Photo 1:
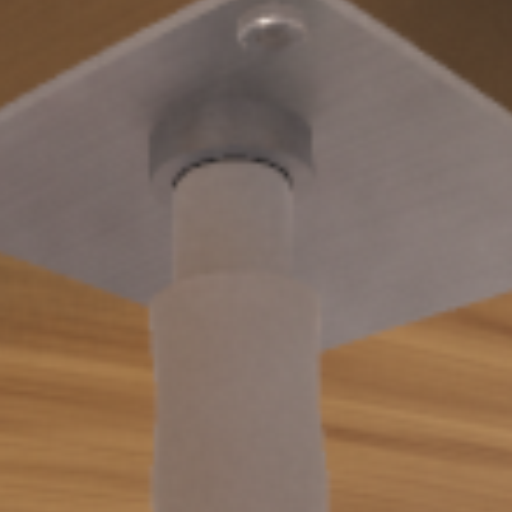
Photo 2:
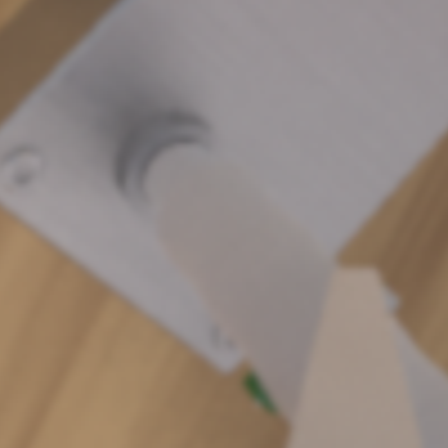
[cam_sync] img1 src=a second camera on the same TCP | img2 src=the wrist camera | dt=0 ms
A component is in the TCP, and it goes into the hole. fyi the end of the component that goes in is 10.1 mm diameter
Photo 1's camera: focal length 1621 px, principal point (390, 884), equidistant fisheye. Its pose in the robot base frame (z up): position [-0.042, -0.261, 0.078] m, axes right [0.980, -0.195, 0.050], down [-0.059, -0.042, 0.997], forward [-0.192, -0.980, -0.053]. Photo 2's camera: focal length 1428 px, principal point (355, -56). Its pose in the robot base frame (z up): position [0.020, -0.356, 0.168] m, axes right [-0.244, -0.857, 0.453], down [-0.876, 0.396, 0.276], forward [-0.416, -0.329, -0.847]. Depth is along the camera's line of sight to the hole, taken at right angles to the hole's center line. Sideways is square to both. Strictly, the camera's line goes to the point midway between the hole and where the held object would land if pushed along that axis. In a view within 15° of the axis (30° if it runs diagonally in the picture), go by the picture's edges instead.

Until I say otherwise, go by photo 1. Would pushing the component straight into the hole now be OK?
Yes. It's lined up and straight, so push it straight in.
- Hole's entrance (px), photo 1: (231, 184)
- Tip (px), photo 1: (231, 185)
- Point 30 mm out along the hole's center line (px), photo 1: (240, 504)
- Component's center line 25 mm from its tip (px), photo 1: (238, 449)
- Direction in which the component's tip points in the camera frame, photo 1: [-0.05, -1.00, 0.05]
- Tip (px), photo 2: (179, 176)
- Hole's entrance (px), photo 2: (179, 176)
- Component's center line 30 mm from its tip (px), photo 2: (273, 288)
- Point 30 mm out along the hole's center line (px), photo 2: (273, 287)
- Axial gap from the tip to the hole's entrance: 0.2 mm
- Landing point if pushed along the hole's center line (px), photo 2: (179, 176)
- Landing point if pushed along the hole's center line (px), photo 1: (231, 184)
